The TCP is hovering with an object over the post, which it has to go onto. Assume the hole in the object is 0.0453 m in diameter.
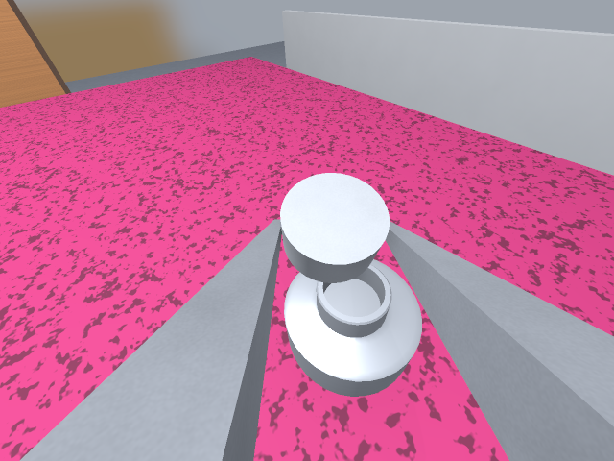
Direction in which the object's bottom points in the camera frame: [0.00, 0.52, 0.85]

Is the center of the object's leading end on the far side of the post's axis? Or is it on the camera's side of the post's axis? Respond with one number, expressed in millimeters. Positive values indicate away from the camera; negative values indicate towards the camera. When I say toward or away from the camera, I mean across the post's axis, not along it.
6.9

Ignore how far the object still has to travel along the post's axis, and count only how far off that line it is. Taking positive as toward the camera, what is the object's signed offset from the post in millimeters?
-6.9 mm

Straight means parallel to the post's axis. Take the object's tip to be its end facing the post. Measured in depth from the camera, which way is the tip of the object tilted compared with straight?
Away from the camera

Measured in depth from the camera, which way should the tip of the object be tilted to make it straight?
Toward the camera
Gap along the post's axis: 33.5 mm

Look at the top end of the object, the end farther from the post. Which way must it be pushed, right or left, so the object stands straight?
Left

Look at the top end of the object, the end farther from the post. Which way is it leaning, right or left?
Right
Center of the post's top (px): [353, 287]
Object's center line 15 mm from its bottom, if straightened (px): [330, 217]

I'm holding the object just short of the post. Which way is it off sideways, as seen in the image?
Left.
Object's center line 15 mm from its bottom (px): [332, 223]
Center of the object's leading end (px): [329, 238]
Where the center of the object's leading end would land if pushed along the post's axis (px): [328, 274]
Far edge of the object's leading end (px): [335, 201]
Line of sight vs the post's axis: 32.9°
